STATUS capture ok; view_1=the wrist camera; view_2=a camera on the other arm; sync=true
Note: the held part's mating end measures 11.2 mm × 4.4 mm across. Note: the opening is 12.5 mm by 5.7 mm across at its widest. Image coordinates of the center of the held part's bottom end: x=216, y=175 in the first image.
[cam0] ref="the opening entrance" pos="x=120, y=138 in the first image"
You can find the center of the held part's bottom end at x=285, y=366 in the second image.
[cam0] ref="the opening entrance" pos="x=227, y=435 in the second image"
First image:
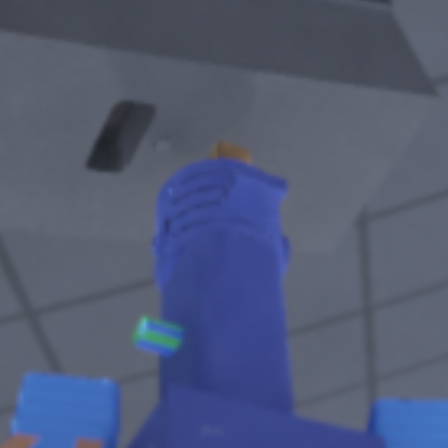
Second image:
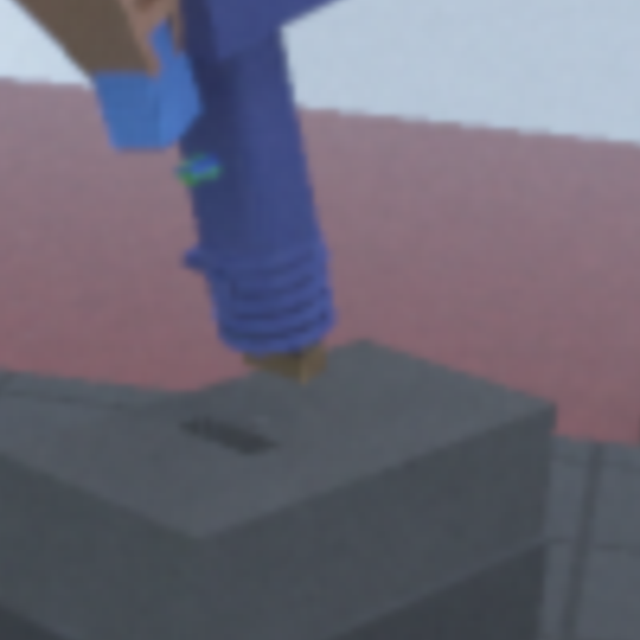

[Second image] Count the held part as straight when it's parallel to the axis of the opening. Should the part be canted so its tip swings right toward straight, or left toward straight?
Left

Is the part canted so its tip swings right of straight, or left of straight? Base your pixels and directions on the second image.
Right

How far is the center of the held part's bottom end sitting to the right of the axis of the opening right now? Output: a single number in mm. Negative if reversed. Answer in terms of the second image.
7

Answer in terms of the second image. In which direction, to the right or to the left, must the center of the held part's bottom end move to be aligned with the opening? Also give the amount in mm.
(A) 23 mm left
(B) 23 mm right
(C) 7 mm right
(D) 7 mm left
D

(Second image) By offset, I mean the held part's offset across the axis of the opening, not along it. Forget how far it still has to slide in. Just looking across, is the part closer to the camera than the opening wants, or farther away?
farther away

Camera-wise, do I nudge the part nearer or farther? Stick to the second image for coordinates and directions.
nearer

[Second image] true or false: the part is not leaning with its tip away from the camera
false
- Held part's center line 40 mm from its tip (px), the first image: x=225, y=431
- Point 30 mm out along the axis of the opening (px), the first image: x=175, y=336
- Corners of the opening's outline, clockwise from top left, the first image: x=116, y=99, x=160, y=105, x=124, y=174, x=82, y=169
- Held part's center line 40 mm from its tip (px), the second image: x=224, y=63
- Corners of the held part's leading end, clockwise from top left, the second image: x=243, y=364, x=266, y=349, x=328, y=367, x=305, y=383
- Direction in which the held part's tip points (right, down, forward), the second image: [0.13, 0.88, 0.46]
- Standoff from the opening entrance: 6 mm
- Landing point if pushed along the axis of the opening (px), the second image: x=282, y=412
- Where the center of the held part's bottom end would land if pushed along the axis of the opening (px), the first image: x=204, y=141

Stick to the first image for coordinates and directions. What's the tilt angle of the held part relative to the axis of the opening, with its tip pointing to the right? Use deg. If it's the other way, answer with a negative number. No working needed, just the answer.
11.2

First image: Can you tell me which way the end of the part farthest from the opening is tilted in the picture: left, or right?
Left

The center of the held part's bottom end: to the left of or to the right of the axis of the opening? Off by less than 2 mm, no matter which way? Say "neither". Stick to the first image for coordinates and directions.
Right
